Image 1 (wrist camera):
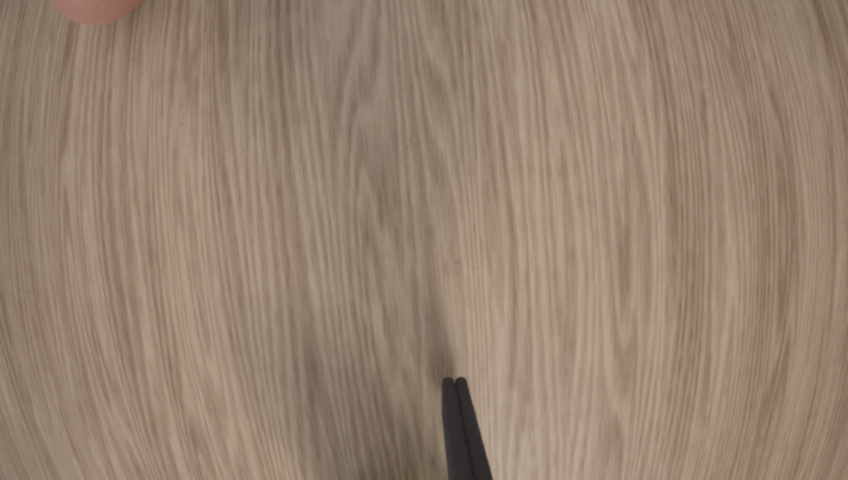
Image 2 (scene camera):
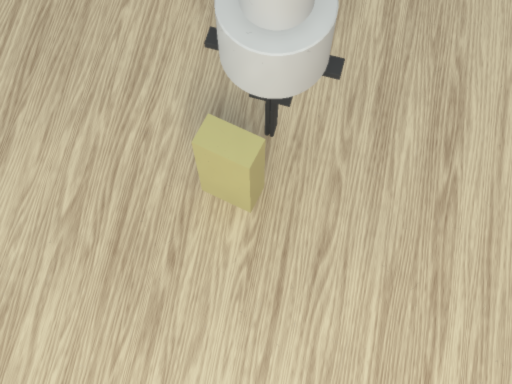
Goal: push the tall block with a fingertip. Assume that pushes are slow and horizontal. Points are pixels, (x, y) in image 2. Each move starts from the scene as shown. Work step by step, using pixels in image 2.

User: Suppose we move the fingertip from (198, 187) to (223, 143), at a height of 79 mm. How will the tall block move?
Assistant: Center of mass: (230, 166)
The push is 79 mm up, and the edge of the base is 12 mm past the center of mass.
Tipping takes table friction over about 0.2, and most tables have more.
Answer: It starts to tip over.

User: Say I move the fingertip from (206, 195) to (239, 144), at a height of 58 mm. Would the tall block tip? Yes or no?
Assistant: Center of mass: (230, 166)
The push is 58 mm up, and the edge of the base is 12 mm past the center of mass.
Tipping takes table friction over about 0.2, and most tables have more.
Answer: Yes
